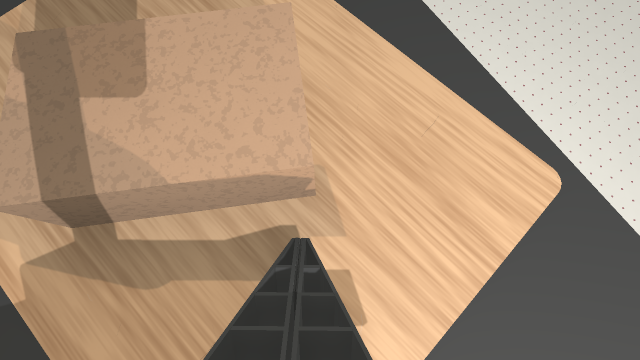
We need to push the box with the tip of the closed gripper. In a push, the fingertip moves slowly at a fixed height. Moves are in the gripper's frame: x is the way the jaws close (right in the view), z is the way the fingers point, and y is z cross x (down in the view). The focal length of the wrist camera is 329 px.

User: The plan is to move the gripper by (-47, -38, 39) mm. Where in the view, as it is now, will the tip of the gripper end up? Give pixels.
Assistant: (213, 143)

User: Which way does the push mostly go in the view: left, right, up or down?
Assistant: up

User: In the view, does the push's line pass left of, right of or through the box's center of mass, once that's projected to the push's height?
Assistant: Right of it

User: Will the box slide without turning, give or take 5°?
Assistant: No.
